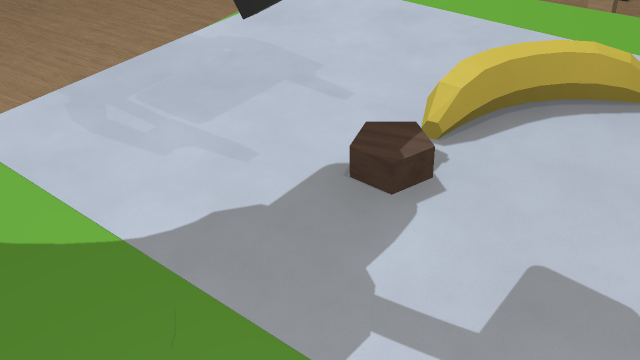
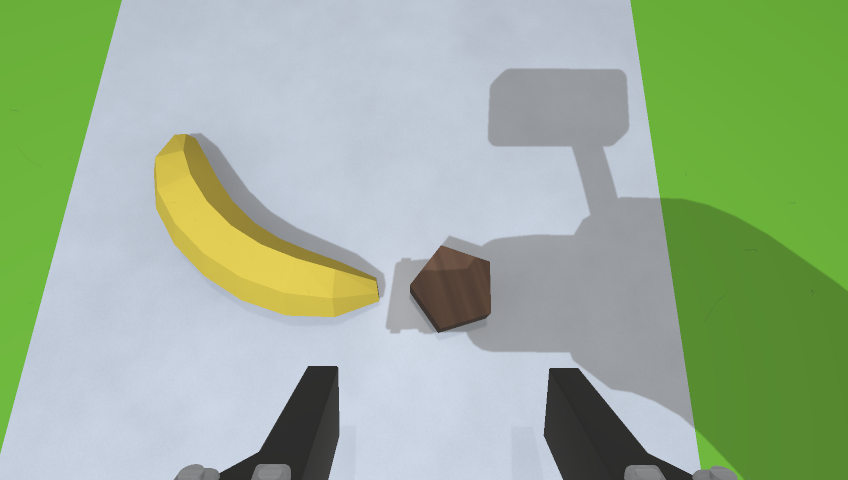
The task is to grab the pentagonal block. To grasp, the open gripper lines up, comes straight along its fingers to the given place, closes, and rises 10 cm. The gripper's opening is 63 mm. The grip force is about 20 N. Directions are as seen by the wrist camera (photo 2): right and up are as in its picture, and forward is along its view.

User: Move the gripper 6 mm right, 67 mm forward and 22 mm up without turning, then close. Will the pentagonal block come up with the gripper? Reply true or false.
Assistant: false

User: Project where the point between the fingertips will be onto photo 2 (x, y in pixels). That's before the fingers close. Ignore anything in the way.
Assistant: (450, 300)

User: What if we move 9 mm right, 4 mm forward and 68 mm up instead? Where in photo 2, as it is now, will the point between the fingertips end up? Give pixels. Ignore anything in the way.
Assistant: (470, 180)

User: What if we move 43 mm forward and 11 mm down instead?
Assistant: (438, 392)

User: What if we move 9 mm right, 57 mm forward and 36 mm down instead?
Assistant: (459, 441)

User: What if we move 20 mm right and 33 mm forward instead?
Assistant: (492, 371)

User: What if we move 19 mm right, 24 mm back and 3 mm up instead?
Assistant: (522, 424)

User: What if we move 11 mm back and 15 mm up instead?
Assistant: (444, 360)
